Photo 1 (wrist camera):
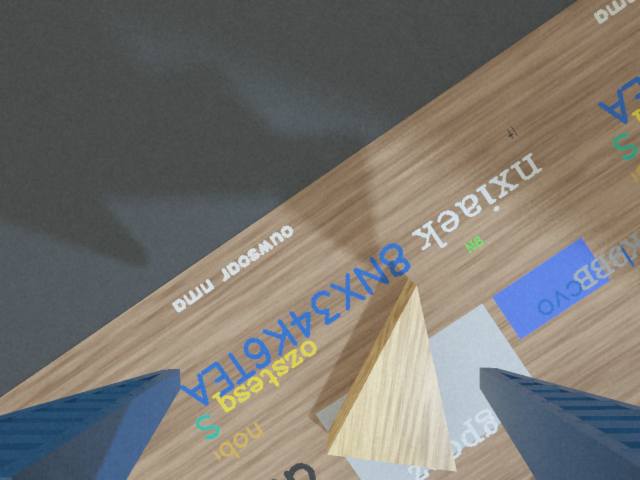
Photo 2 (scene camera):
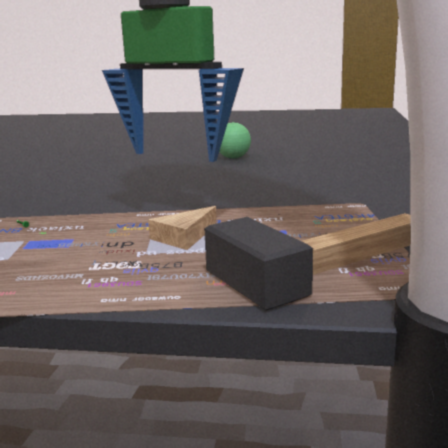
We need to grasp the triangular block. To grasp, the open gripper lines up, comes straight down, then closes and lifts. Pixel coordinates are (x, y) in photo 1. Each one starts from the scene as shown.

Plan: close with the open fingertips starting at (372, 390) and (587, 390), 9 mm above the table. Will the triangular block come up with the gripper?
No.

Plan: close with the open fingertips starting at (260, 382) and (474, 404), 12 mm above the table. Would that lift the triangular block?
Yes

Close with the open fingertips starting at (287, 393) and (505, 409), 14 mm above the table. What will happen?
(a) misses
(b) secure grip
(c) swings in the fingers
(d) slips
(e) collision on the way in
b
